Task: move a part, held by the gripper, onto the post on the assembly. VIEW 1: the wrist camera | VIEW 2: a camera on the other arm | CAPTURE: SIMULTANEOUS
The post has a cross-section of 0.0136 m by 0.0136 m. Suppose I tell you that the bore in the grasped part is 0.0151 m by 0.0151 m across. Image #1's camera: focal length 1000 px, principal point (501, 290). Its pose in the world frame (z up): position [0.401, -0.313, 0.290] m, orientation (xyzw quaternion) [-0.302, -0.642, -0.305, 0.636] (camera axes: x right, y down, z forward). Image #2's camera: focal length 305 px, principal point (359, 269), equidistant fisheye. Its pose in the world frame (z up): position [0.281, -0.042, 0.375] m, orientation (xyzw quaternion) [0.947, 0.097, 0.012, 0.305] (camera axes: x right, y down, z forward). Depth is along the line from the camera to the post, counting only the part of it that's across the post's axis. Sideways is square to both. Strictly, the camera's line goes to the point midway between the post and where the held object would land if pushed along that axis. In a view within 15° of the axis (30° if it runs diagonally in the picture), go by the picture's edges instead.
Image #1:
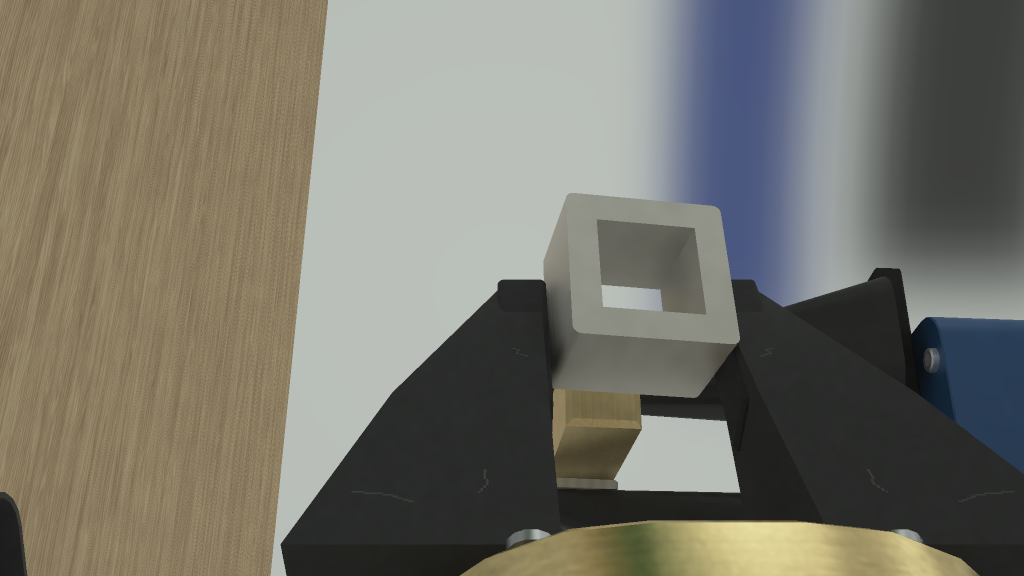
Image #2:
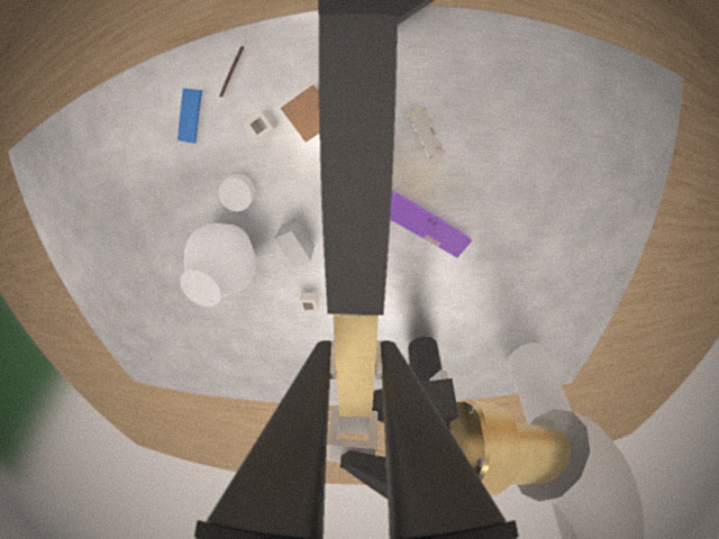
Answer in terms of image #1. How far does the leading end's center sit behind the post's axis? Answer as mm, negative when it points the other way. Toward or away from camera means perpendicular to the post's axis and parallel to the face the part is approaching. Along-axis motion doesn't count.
1
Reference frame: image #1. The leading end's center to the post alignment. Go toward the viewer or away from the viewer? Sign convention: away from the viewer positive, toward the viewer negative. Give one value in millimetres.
-1
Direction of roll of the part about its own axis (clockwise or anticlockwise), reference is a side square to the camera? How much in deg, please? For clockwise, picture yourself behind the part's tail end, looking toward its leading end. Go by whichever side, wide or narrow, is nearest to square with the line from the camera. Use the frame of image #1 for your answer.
anticlockwise, 27°
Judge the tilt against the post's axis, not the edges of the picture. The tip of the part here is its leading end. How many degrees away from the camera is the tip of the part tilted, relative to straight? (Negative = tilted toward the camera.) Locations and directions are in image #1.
-5°
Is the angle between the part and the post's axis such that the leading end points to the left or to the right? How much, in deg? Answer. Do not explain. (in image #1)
left, 3°
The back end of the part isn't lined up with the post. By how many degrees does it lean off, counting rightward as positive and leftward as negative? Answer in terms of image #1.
+3°
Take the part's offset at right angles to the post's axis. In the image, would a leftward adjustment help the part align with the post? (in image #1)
No
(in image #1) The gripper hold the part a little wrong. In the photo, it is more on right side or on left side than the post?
Left side
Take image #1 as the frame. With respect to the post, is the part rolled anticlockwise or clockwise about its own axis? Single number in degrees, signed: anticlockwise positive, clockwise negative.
1
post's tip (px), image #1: (603, 389)
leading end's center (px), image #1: (619, 326)
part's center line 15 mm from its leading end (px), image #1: (645, 275)
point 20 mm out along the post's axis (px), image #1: (623, 341)
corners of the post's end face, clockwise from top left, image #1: (571, 359), (633, 362), (636, 420), (572, 417)
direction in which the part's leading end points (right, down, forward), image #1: [-0.16, 0.52, 0.84]
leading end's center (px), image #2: (353, 427)
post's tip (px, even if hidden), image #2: (355, 405)
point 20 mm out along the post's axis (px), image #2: (355, 426)
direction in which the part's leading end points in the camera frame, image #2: [0.07, -0.89, -0.44]
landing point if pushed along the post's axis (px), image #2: (353, 402)
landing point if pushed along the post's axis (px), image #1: (596, 383)
